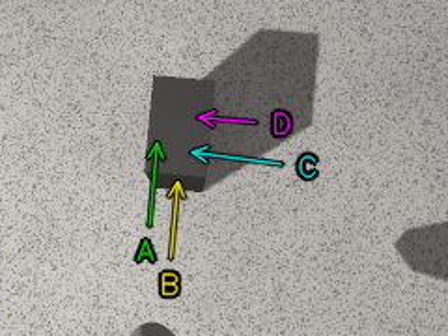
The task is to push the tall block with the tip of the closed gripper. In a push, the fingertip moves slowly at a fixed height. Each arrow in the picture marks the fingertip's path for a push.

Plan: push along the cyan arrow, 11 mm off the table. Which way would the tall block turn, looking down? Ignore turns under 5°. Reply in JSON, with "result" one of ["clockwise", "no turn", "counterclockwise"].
{"result": "no turn"}
